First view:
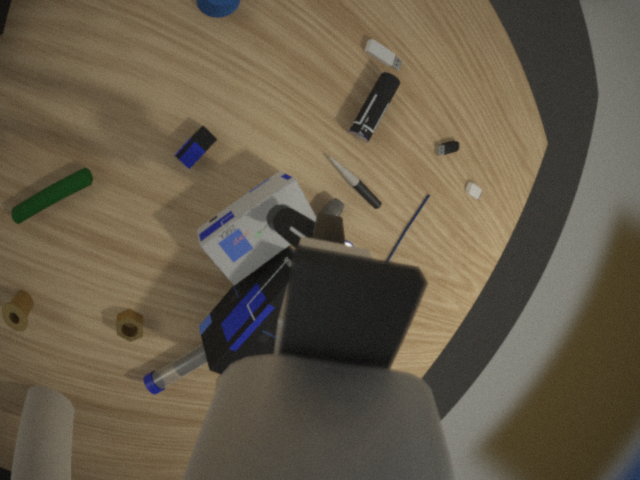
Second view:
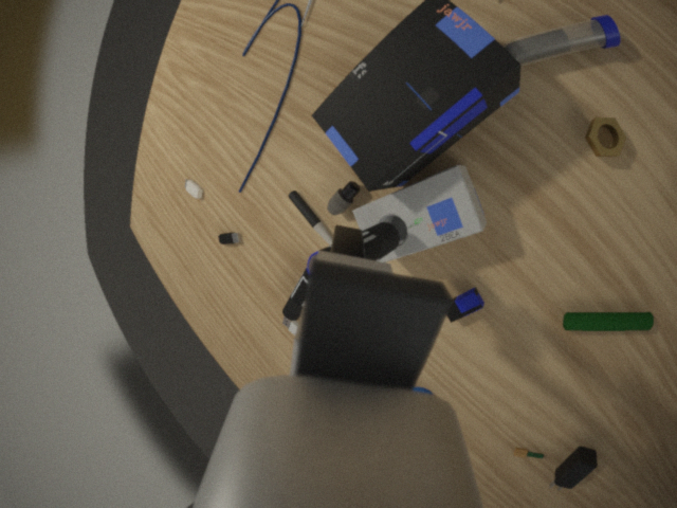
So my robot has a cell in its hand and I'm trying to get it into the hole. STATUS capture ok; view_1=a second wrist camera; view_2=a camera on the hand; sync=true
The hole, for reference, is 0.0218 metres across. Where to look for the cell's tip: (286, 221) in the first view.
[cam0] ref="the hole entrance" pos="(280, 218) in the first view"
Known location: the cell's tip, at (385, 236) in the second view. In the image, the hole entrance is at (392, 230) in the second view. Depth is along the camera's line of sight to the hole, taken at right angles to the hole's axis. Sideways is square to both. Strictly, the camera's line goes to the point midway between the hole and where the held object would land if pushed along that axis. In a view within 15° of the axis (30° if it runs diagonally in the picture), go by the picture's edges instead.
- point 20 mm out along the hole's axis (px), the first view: (290, 227)
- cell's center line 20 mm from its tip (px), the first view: (298, 230)
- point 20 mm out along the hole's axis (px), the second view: (380, 236)
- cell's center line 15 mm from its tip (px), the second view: (375, 242)
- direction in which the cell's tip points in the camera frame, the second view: [0.56, -0.29, 0.77]
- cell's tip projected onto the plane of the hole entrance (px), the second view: (392, 233)
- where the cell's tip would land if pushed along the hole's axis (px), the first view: (280, 216)
